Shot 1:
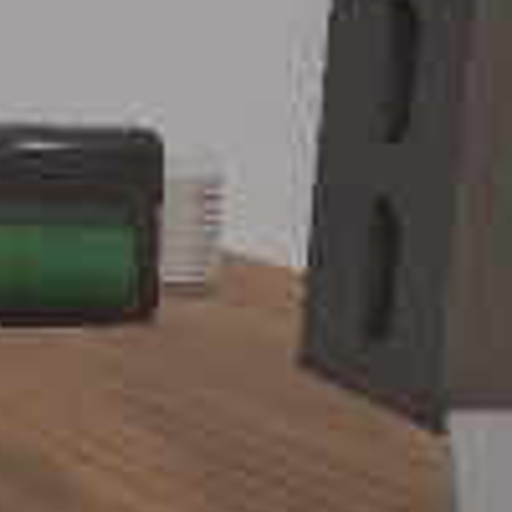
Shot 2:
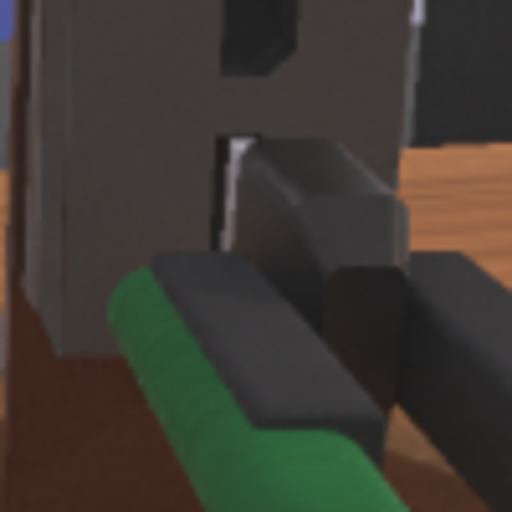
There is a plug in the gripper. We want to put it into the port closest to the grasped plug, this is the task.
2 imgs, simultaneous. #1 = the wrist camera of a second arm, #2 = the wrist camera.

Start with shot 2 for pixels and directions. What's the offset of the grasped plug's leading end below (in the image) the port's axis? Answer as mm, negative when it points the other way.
-5
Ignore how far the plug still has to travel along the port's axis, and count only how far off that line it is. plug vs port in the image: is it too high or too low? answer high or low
high
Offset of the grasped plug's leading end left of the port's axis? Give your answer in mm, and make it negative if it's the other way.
+5
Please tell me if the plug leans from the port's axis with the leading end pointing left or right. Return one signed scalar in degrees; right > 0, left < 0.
0
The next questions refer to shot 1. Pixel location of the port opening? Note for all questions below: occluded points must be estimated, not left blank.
(380, 272)
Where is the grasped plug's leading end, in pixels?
(210, 224)
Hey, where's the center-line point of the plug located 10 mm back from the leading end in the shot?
(137, 225)
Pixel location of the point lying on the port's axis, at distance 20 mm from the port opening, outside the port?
(242, 270)
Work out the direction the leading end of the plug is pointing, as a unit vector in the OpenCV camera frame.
[0.89, 0.03, 0.45]
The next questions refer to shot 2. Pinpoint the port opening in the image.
(247, 216)
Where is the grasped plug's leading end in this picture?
(261, 228)
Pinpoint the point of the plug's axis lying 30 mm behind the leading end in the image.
(346, 333)
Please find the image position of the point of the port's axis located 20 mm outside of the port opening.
(293, 266)
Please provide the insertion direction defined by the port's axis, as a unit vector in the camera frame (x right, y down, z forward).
[0.00, -0.26, 0.97]
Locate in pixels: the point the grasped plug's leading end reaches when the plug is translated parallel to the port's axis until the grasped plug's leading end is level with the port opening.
(211, 174)
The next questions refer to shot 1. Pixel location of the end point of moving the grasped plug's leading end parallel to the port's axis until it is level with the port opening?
(367, 229)
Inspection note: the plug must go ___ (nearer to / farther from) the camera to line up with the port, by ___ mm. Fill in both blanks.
Nearer to, 4 mm
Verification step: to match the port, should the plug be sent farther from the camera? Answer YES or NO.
NO
